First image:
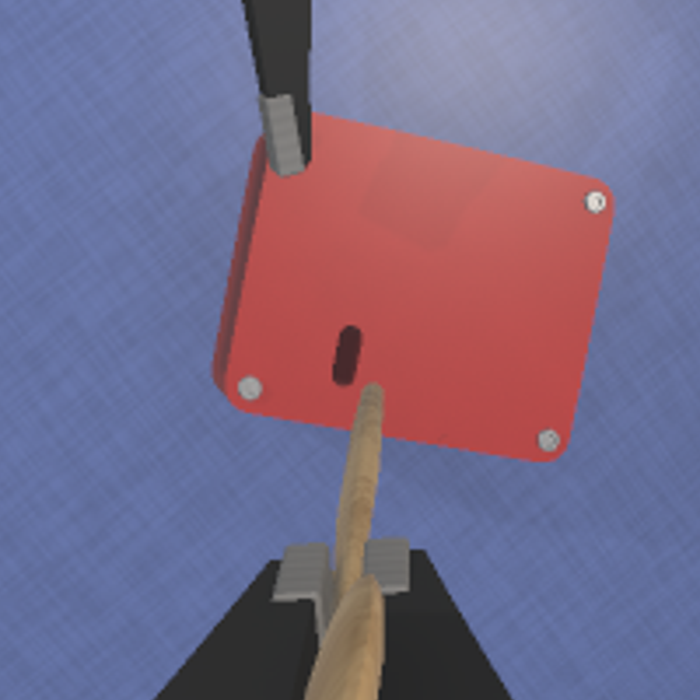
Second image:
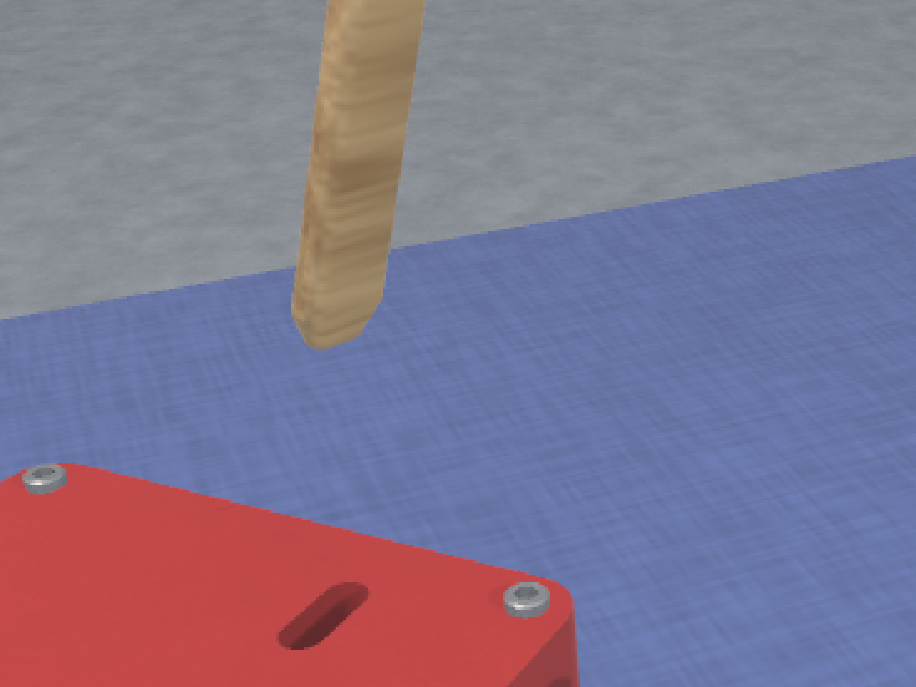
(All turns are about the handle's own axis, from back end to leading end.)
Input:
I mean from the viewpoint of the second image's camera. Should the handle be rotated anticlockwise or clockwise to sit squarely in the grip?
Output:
Anticlockwise

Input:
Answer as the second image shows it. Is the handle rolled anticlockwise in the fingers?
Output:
No

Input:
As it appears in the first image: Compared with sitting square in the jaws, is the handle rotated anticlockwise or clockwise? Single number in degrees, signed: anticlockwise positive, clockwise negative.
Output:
-21

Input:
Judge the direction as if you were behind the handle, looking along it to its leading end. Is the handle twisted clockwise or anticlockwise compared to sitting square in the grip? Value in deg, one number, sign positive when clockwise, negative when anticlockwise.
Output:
21
